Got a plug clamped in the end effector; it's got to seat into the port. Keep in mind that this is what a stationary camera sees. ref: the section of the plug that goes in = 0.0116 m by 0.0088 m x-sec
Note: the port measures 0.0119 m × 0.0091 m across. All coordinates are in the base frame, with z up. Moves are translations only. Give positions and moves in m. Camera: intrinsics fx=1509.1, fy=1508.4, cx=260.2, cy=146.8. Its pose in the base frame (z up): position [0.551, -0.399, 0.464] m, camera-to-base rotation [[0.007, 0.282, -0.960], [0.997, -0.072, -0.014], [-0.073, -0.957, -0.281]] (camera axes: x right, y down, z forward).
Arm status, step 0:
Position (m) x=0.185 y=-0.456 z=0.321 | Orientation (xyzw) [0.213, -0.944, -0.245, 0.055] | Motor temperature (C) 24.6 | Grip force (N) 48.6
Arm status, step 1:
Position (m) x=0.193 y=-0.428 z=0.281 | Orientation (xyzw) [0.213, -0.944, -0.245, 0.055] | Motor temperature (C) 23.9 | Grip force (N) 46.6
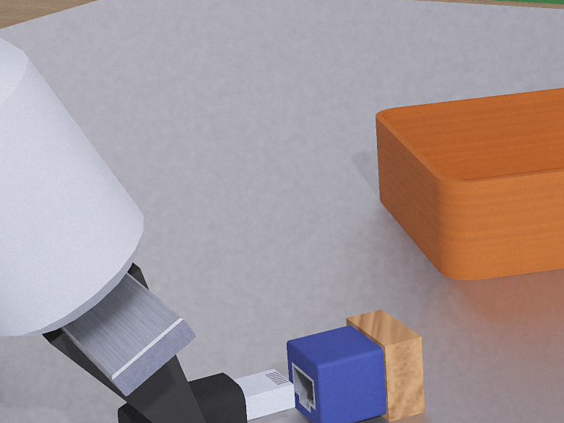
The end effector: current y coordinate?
-0.428
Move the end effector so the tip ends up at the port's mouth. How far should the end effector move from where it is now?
x=-0.003 y=0.005 z=-0.001
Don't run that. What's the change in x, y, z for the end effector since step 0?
x=0.008 y=0.028 z=-0.040
